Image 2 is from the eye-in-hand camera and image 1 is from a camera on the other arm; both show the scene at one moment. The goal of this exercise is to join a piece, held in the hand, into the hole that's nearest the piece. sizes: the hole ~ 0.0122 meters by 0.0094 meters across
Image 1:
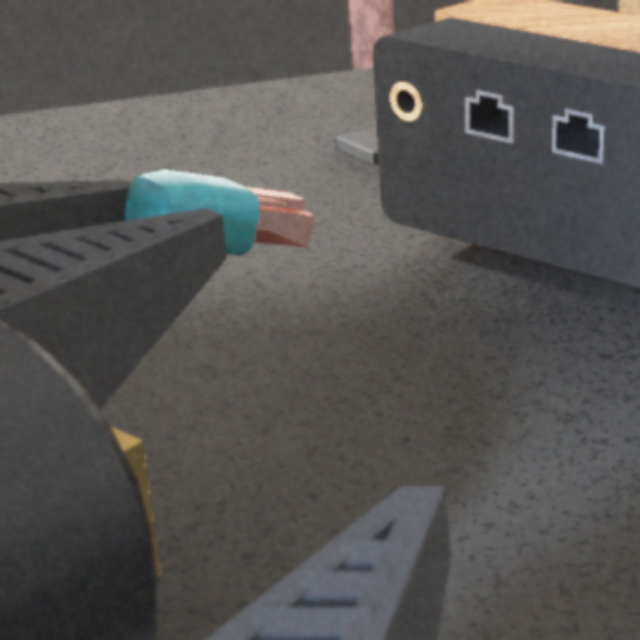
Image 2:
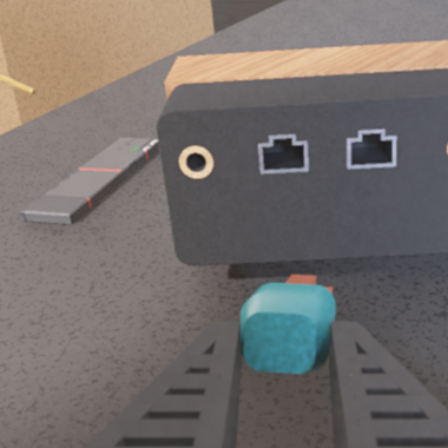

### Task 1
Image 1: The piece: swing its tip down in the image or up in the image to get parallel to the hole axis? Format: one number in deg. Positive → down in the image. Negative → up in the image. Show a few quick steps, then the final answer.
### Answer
Tip at [292, 223]
30 mm back along its center line: [165, 209]
If it were straight, that would be at [179, 271]
The difference has a component of 62.7 px up in the image
At about 5.78 px/mm, that's 62.7 / 5.78 = 10.8 mm
Its rear end leans asin(10.8 / 30) = 21° that way, so its tip points down in the image
Final answer: -21

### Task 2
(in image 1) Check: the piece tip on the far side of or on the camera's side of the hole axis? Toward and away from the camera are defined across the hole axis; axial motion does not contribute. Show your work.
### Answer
Image 1: tip at [292, 223], hole at [489, 119]
Image 2: tip at [303, 301], hole at [283, 157]
Let g be the gap along the axis, d the offset away from image 1's camera, and s the offset downward in image 1
s ≈ 4.2 mm
In image 1 it looks 44.6 mm out along the axis: 0.6 g + 0.8 d - 0.01 s = 44.6
In image 2 it looks 4.2 mm across the axis (right is positive): -0.85 d + 0.53 s = 4.2
Solving: g = 77.5 mm, d = -2.3 mm
Final answer: camera's side

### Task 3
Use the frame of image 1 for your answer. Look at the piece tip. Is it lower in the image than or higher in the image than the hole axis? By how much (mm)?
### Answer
4.2 mm lower

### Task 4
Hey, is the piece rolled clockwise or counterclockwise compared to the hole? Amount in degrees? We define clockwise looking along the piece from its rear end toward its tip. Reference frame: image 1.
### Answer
3 degrees clockwise
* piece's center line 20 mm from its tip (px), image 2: [290, 323]
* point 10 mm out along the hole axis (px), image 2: [283, 170]
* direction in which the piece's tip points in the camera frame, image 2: [0.14, -0.18, 0.97]
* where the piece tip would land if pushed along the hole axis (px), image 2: [297, 165]
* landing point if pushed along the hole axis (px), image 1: [502, 132]
